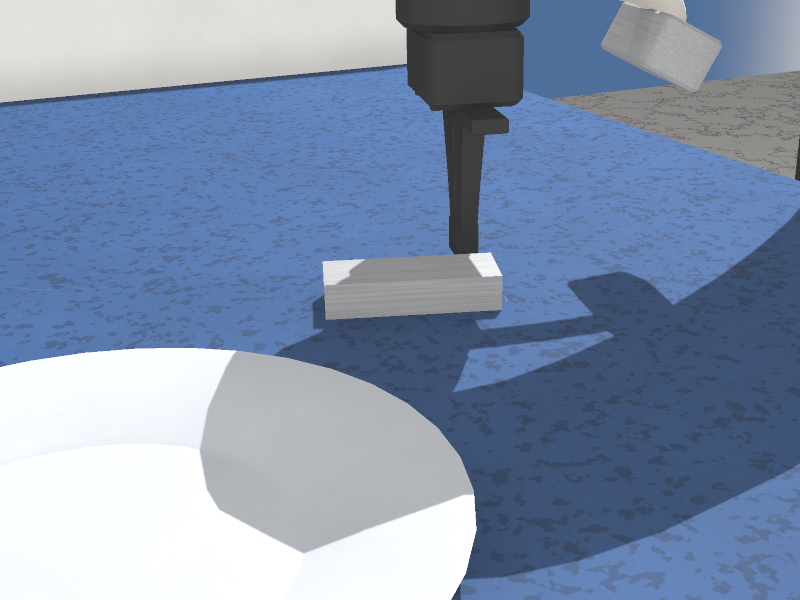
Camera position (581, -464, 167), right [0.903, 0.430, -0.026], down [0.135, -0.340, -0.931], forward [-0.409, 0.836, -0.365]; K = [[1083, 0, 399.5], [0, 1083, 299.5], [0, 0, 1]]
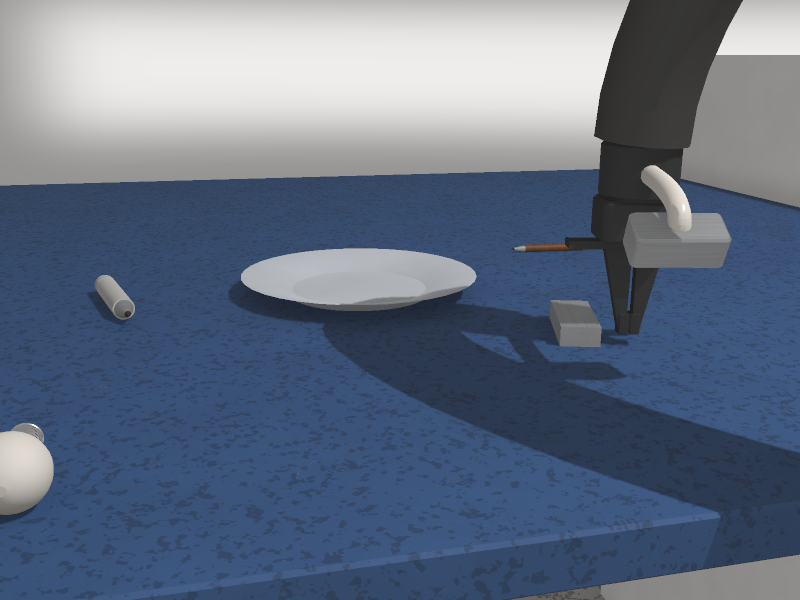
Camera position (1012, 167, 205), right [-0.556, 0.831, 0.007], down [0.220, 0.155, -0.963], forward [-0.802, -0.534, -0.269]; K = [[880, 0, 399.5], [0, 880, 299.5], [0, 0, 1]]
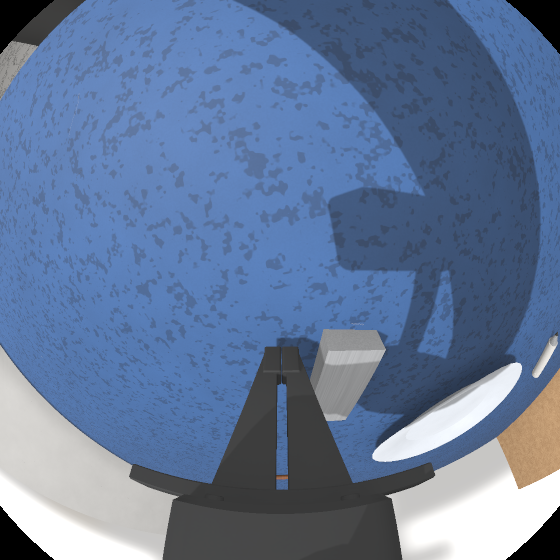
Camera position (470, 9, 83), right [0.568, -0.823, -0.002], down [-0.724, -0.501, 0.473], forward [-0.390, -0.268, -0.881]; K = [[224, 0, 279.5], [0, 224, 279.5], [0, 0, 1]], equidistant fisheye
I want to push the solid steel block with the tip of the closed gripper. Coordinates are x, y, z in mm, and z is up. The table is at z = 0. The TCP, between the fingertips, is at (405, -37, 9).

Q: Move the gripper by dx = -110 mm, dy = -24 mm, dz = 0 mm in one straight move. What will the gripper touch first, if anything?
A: Nothing

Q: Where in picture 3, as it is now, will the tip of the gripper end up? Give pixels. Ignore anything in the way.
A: (229, 432)

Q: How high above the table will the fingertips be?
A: 9 mm
